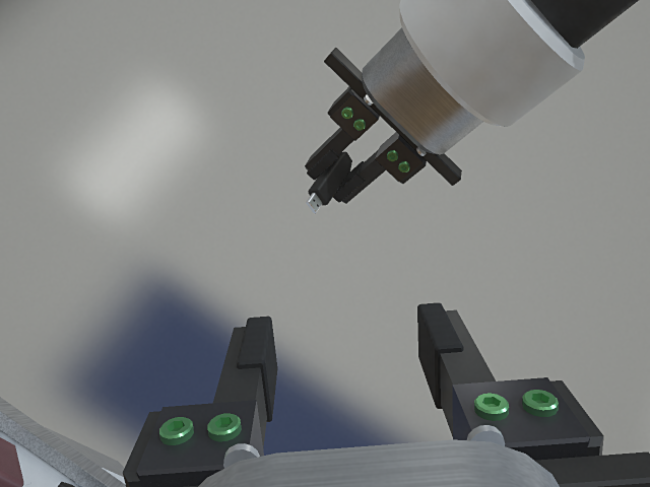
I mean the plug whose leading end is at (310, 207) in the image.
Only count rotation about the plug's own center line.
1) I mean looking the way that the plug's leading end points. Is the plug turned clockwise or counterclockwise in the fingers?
Counterclockwise

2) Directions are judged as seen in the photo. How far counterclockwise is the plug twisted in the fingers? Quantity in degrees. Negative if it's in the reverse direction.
-20
